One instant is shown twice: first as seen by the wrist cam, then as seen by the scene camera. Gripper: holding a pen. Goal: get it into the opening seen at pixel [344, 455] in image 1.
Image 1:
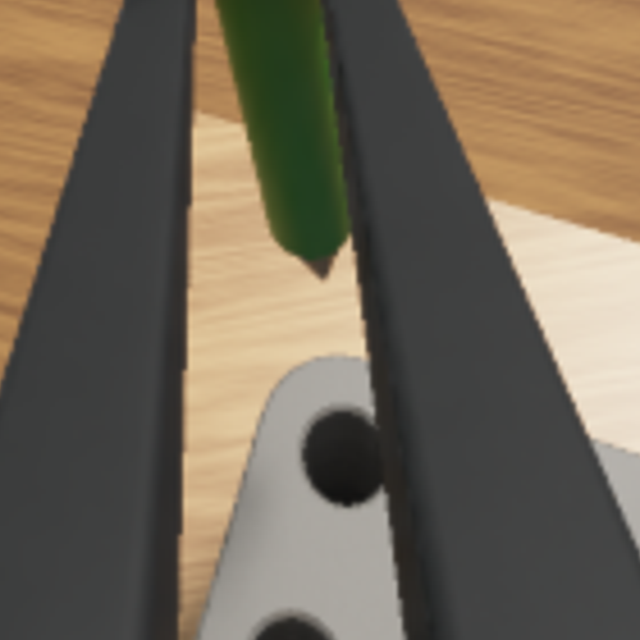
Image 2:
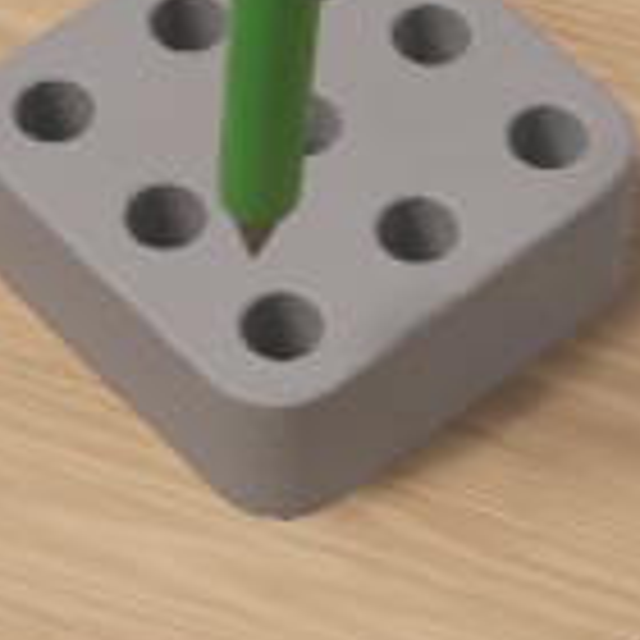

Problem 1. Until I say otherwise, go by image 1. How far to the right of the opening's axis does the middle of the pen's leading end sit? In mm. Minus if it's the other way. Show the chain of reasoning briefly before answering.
Leading end at [323, 277], opening at [344, 455]
Gap along the axis ≈ 29.9 mm
Pushed straight in, it lands at [323, 375]
Its miss has a component of 22.6 px left
Scale that way ≈ 7.21 px/mm
Offset = 22.6 / 7.21 = 3.1 mm
Answer: -3.1
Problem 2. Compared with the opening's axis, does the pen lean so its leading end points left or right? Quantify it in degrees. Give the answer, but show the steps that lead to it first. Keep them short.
Leading end at [323, 277]
50 mm back along its center line: [278, 48]
If it were straight, that would be at [323, 51]
The difference has a component of 45.1 px left
At about 9.54 px/mm, that's 45.1 / 9.54 = 4.7 mm
Its rear end leans asin(4.7 / 50) = 5° that way, so its leading end points right
Answer: right, 5°
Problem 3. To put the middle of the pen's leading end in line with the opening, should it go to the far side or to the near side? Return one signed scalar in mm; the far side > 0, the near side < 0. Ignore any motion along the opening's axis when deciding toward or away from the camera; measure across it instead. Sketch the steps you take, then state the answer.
Image 1: leading end at [323, 277], opening at [344, 455]
Image 2: leading end at [253, 255], opening at [282, 323]
Let g be the gap along the axis, d the offset away from image 1's camera, and s the offset to the right in image 1
s ≈ -3.1 mm
In image 1 it looks 19.2 mm out along the axis: 0.33 g + 0.94 d + 0.02 s = 19.2
In image 2 it looks 9.0 mm out along the axis: 0.57 g - 0.65 d + 0.49 s = 9.0
Solving: g = 29.9 mm, d = 10.0 mm
Answer: -10.0
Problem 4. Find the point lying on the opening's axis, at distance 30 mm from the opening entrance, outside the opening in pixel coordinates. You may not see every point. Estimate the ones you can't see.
[347, 360]
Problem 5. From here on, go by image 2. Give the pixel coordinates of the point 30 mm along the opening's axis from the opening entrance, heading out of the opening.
[277, 193]
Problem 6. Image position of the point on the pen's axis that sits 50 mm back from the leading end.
[272, 28]
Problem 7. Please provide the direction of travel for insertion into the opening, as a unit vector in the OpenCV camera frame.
[-0.03, 0.55, 0.83]
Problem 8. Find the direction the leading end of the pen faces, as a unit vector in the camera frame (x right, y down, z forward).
[-0.11, 0.50, 0.86]
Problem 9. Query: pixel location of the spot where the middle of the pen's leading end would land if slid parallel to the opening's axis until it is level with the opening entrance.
[259, 383]
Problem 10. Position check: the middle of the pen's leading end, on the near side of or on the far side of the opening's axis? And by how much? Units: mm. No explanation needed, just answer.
near side, 9.9 mm
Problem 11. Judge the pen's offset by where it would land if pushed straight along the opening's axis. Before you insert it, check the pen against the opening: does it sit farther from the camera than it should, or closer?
Closer
